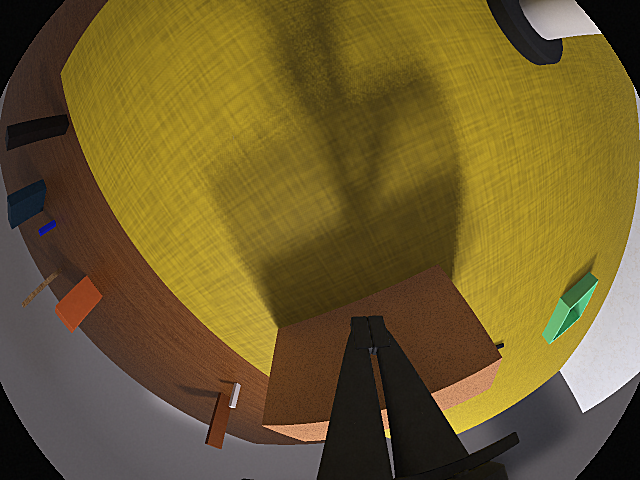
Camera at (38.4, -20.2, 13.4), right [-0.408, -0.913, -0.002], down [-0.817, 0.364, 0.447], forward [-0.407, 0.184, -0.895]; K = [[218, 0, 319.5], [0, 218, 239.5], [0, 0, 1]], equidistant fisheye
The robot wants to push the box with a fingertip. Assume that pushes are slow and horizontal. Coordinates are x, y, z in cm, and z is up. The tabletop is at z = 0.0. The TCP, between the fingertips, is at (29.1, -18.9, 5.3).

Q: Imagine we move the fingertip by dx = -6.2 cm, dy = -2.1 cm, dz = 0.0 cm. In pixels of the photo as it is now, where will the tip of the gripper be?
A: (414, 357)

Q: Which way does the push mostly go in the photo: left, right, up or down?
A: right

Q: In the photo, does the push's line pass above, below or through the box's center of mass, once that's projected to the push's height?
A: Above it

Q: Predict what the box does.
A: It slides, and turns clockwise by about 25° (seen from above).

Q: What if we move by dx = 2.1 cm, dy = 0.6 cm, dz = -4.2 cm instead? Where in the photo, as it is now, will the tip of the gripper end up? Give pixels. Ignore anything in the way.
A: (337, 255)
